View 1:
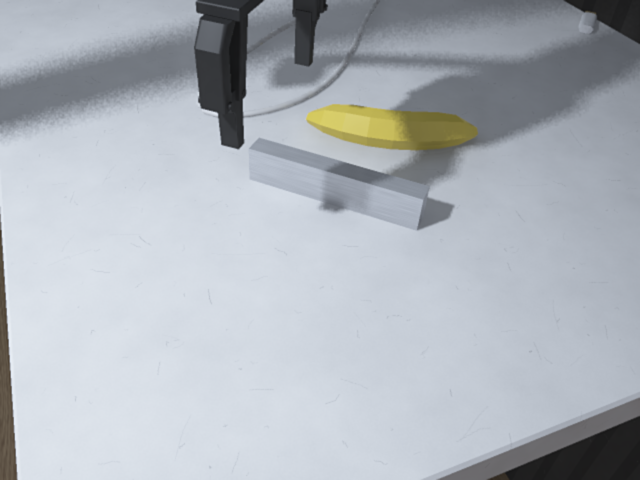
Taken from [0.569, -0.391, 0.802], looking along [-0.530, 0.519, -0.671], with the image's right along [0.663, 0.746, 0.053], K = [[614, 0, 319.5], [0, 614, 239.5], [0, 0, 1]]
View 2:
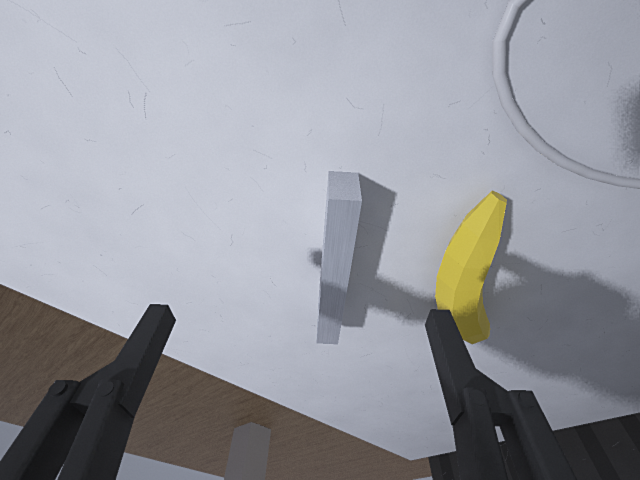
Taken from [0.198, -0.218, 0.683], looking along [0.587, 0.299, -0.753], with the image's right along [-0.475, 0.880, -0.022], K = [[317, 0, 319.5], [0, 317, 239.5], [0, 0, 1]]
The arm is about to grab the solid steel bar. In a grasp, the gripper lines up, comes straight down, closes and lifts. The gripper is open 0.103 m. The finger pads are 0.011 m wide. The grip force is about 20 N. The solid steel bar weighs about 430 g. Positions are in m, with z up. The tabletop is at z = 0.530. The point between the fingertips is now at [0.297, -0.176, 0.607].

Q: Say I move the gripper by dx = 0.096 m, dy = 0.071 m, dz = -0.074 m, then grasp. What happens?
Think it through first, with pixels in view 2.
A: Open fingertips: [269, 324] and [394, 326]
Their height above the table: 0.003 m
Way in: clear.
Between the pads: nothing. They close 0.006 m to the side of it.
Answer: The fingers miss it, and close on air.

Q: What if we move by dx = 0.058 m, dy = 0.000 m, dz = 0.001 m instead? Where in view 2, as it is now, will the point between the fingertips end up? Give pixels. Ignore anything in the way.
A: [248, 376]

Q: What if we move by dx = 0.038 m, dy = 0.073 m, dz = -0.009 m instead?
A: [387, 375]

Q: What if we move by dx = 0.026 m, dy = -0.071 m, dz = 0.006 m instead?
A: [96, 307]

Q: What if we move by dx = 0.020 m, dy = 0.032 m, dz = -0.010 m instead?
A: [340, 339]
